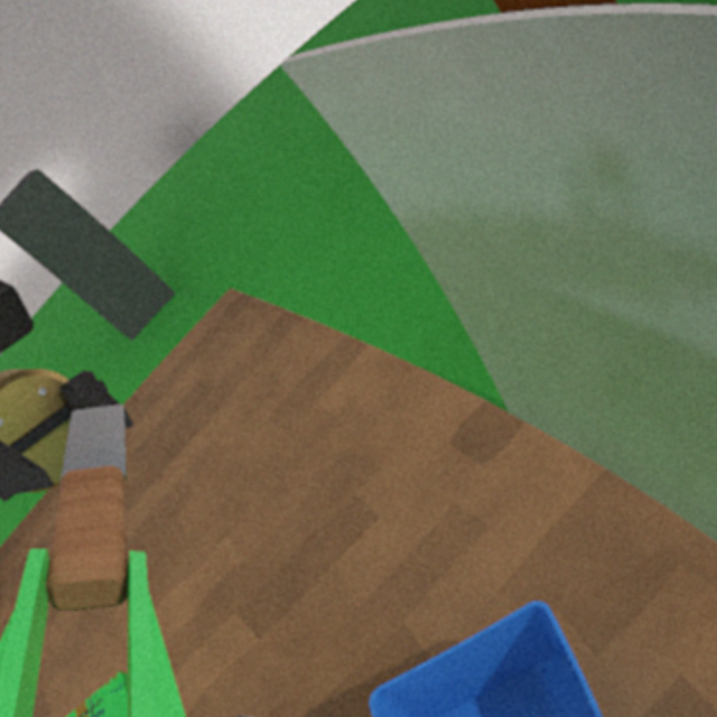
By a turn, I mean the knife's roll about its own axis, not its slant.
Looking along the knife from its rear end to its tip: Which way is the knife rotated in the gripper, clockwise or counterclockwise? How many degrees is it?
9° counterclockwise
